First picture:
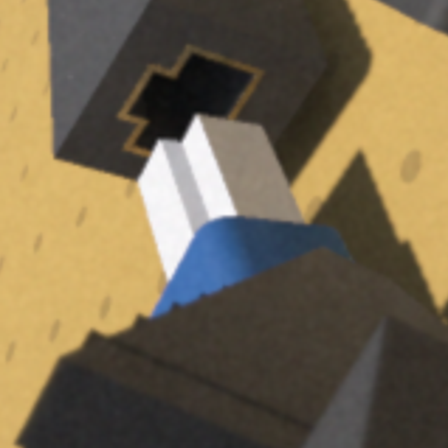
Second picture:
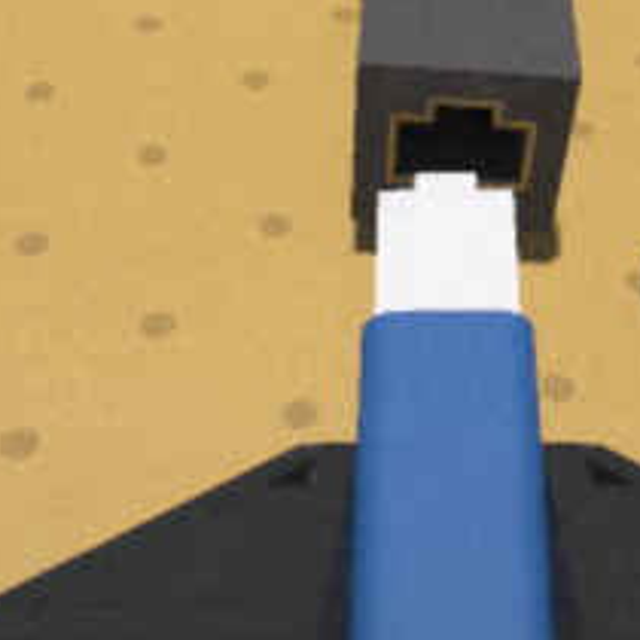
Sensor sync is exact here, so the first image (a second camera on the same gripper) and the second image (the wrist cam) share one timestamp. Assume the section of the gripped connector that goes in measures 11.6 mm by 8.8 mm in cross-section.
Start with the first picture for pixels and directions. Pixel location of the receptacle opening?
[194, 109]

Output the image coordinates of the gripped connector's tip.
[204, 167]

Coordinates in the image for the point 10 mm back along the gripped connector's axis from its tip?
[230, 237]

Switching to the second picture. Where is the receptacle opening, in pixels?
[460, 153]

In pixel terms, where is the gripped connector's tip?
[445, 213]

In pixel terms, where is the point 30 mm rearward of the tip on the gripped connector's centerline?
[449, 524]

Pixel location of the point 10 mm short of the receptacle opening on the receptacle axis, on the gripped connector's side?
[460, 228]

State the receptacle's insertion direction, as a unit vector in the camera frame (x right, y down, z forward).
[0.00, -0.71, 0.70]

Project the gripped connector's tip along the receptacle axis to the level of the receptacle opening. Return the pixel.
[446, 158]

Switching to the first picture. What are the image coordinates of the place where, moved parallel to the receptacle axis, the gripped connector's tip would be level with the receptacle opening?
[194, 121]

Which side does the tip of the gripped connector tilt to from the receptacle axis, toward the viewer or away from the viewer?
toward

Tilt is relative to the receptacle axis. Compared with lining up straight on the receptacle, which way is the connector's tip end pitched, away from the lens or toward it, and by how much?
Toward the lens, 3°

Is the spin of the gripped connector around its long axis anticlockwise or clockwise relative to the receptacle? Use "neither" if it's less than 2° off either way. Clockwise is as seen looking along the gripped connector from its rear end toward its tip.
anticlockwise

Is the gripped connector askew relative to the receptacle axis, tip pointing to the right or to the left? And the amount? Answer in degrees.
left, 6°

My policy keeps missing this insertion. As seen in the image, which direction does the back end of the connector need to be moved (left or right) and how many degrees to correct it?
Left, 6 degrees

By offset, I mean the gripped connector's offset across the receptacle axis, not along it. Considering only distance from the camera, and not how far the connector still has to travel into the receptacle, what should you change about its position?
Move it closer to the camera

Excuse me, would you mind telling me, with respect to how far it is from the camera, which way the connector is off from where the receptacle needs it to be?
Too far from the camera
